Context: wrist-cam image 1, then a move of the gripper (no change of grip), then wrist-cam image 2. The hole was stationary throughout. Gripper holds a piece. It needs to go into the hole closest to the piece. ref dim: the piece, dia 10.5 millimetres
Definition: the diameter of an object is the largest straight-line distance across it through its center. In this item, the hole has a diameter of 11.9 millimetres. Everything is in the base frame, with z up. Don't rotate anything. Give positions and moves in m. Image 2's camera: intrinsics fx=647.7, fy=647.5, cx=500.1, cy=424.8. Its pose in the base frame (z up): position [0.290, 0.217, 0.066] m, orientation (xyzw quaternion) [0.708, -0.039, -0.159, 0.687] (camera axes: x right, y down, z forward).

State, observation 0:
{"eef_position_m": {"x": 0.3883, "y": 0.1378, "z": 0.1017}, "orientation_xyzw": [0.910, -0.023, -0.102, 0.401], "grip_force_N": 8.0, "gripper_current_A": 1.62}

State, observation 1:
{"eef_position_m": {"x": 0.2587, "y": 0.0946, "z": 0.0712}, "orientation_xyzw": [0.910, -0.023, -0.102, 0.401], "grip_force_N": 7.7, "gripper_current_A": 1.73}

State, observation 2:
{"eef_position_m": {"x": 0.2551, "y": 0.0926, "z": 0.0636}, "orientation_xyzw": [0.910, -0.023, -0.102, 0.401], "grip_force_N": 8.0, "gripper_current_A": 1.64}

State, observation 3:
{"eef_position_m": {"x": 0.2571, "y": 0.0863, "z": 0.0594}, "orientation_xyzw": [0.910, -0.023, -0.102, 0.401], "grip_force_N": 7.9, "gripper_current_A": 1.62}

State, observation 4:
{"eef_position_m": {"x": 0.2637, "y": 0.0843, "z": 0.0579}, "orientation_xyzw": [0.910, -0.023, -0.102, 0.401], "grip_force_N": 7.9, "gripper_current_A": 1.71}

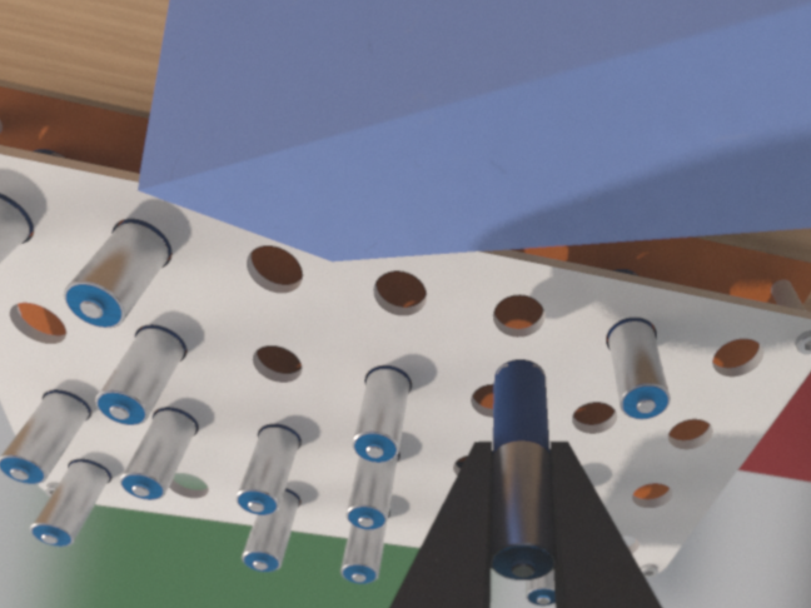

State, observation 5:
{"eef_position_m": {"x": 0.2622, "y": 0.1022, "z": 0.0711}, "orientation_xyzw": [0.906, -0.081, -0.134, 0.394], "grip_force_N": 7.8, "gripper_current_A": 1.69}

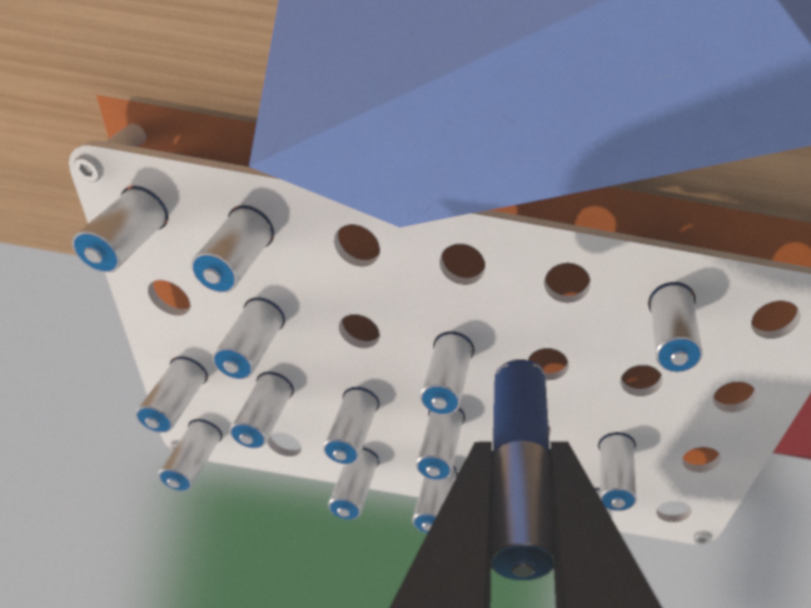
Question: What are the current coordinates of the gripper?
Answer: {"x": 0.2622, "y": 0.1022, "z": 0.0711}
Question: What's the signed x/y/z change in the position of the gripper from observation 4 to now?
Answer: {"x": -0.0015, "y": 0.0179, "z": 0.0132}
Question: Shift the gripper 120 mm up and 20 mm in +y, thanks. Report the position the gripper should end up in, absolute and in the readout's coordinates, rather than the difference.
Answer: {"x": 0.2622, "y": 0.1222, "z": 0.1911}
